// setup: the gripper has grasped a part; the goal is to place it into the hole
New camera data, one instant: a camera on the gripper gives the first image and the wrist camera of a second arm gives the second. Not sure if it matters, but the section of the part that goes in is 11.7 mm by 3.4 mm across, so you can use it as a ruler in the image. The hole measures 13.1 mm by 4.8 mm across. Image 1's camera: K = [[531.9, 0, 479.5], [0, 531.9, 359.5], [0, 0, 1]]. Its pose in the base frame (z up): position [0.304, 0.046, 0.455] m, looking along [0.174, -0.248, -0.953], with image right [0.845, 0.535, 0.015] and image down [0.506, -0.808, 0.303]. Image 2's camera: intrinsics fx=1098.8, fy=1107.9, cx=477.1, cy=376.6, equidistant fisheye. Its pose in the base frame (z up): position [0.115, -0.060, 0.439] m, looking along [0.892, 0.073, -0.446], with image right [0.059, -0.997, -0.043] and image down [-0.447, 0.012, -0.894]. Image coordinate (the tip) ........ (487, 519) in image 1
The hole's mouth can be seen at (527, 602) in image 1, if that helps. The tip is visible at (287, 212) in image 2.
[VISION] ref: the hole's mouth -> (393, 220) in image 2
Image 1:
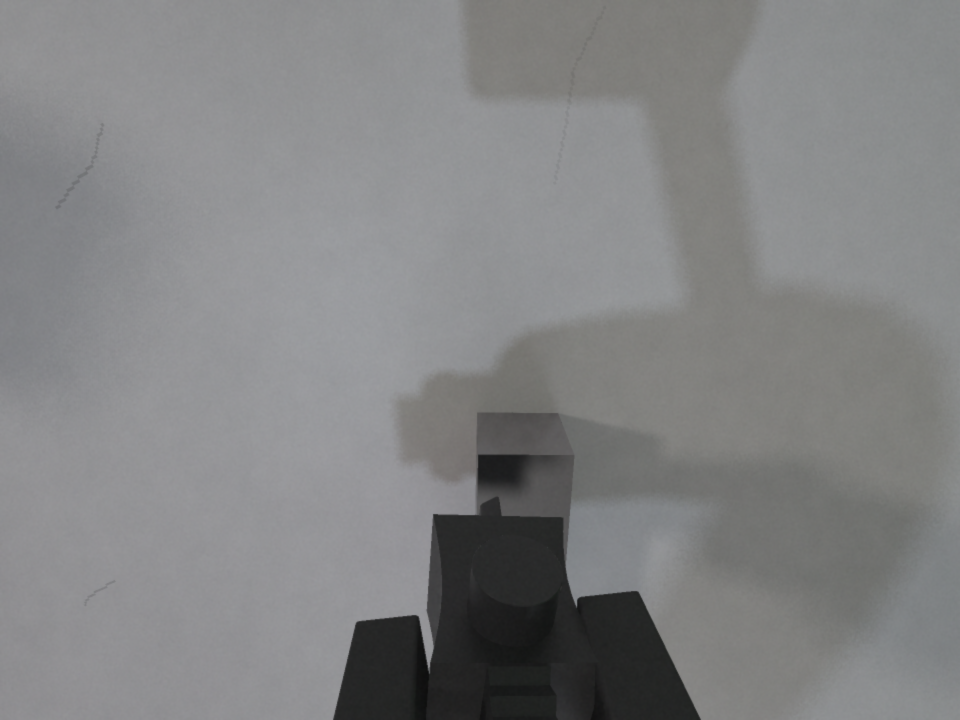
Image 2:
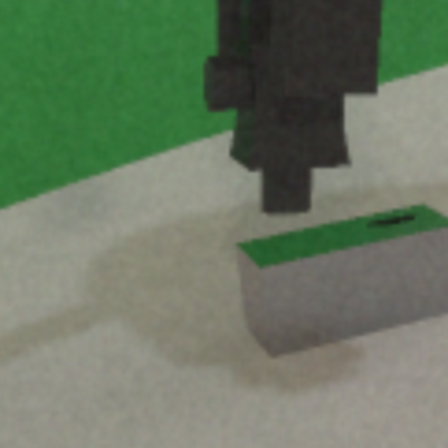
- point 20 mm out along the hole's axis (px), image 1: (537, 680)
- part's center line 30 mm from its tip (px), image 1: (503, 669)
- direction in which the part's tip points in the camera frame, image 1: [-0.07, -0.43, 0.90]
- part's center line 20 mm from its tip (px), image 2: (288, 120)
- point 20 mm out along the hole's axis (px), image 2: (387, 139)
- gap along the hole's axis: 11 mm
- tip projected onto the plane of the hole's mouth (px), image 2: (292, 258)
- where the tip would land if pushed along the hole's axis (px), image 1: (485, 489)
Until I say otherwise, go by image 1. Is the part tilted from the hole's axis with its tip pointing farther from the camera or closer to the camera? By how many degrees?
closer, 8°
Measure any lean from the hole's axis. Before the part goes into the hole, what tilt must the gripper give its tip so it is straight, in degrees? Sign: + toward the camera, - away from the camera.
-8°
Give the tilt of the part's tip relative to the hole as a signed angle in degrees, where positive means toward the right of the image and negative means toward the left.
-2°
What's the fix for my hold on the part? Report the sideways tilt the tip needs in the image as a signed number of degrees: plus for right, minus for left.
2°
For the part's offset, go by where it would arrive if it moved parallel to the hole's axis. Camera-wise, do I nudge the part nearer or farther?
farther
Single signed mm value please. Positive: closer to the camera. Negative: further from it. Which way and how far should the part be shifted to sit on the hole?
-30
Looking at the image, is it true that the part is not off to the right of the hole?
Yes
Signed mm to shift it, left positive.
-7 mm
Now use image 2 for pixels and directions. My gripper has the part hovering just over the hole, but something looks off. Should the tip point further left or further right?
Further right.
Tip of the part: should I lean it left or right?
Right.
